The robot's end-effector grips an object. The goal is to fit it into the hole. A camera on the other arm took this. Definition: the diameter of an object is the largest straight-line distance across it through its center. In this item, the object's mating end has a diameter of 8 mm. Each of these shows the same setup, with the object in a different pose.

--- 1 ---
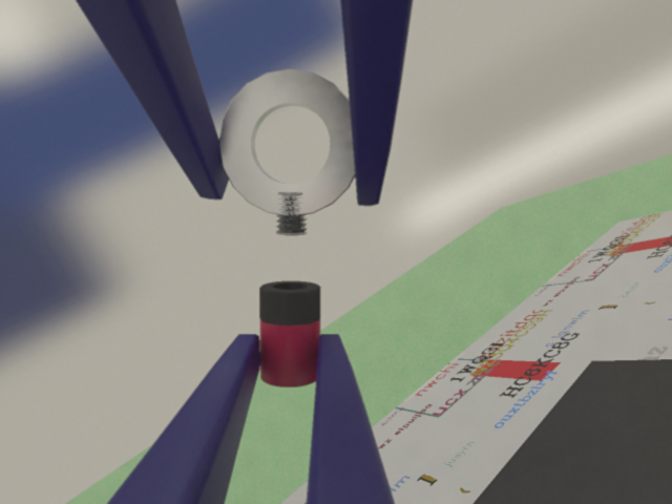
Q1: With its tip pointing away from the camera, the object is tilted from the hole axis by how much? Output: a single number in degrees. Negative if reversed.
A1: 0.0

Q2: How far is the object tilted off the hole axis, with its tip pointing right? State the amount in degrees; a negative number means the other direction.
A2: 0.0

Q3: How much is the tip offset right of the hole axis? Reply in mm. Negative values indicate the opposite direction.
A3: 0.4
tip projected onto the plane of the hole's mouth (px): [291, 288]

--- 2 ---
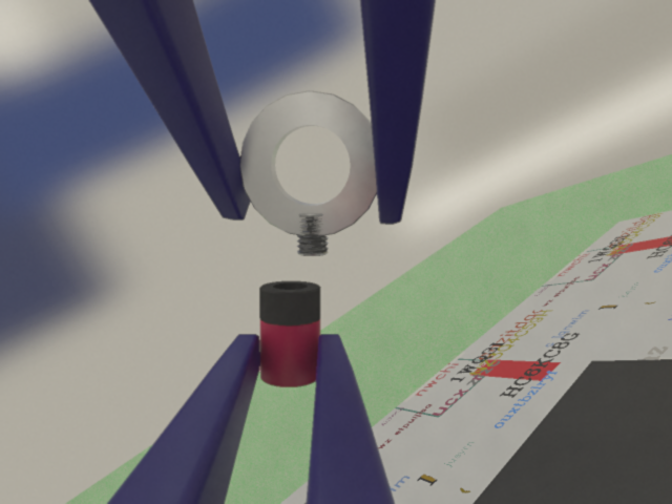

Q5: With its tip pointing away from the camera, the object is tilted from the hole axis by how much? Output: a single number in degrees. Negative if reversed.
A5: 2.8

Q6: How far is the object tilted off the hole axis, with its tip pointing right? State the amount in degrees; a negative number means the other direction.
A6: 0.9

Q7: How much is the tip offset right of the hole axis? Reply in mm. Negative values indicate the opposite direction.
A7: 5.6
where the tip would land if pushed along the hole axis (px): [312, 287]

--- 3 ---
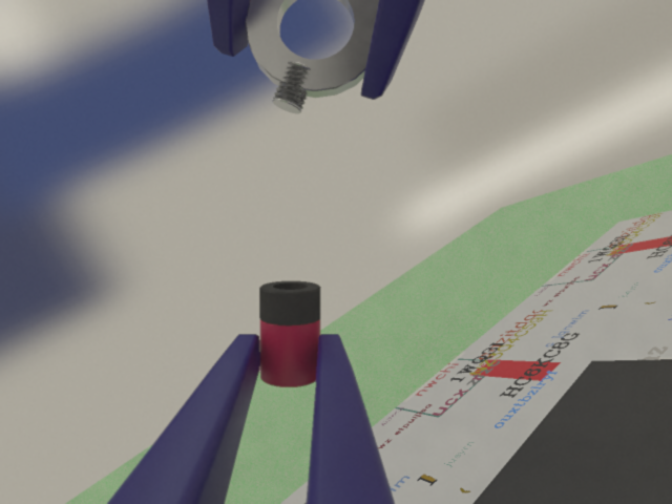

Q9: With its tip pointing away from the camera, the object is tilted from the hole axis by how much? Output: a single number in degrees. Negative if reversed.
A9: -8.4

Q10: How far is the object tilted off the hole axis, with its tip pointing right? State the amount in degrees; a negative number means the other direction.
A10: -19.9

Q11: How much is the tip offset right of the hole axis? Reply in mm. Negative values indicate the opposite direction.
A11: -0.8
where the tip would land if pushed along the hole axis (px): [287, 284]

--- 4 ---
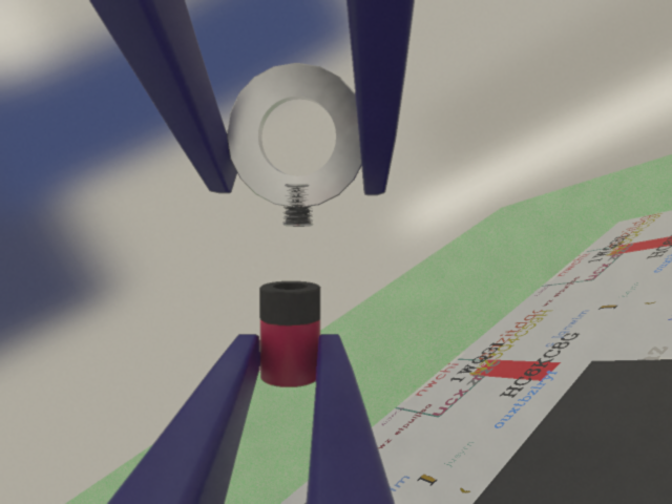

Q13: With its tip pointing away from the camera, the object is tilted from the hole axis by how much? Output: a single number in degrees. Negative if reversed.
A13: 0.0

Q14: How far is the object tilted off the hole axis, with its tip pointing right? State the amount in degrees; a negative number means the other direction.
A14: 0.0

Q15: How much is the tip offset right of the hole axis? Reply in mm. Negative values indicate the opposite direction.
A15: 2.0
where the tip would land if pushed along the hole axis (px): [298, 286]

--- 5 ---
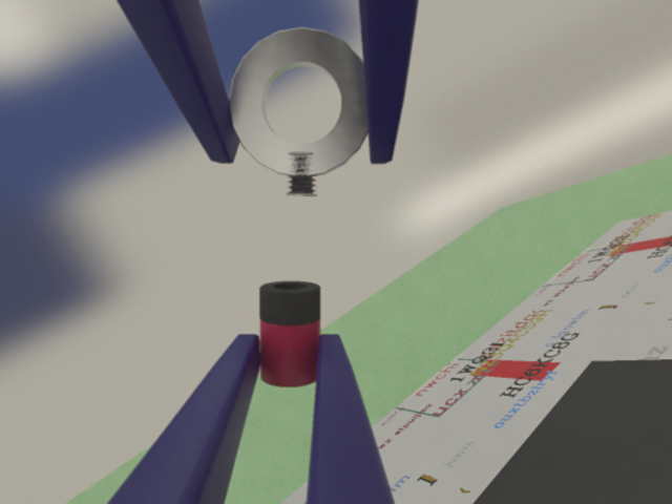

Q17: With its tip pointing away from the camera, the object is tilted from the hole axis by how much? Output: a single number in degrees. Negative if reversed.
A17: -1.6

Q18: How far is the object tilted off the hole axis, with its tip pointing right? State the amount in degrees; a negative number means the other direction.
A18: -0.3

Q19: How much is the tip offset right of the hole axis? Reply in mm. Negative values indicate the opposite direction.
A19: 2.9
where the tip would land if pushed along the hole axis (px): [301, 288]

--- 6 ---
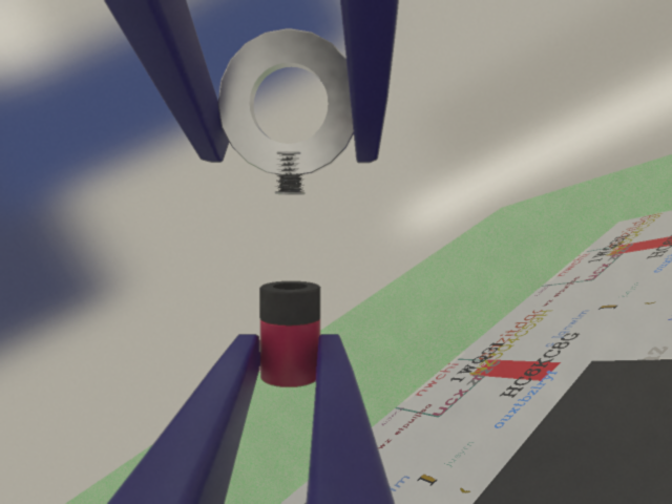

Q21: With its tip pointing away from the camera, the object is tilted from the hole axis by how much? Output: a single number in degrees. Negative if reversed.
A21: 0.0

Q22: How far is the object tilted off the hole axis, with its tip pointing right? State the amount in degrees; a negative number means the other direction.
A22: 0.0

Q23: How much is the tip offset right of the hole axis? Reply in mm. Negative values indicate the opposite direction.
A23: 0.0
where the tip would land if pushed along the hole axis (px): [290, 286]

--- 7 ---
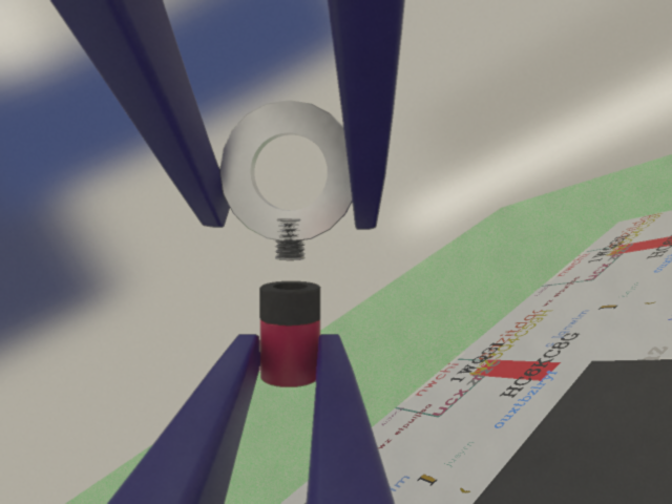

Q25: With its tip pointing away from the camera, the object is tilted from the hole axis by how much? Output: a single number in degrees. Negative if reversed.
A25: -1.5

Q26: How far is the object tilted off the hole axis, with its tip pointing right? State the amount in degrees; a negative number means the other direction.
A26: 0.0

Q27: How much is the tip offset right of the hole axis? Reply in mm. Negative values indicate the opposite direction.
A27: 0.0
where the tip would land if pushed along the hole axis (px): [290, 286]

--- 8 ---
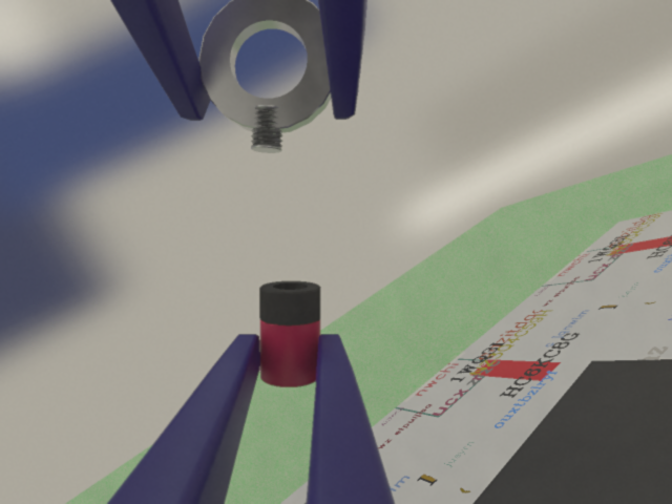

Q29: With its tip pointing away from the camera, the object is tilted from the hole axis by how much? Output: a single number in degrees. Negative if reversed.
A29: -7.2

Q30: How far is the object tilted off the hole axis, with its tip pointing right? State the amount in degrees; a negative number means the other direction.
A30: -2.6

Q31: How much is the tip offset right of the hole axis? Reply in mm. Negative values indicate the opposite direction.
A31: -5.8
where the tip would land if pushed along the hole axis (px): [267, 285]
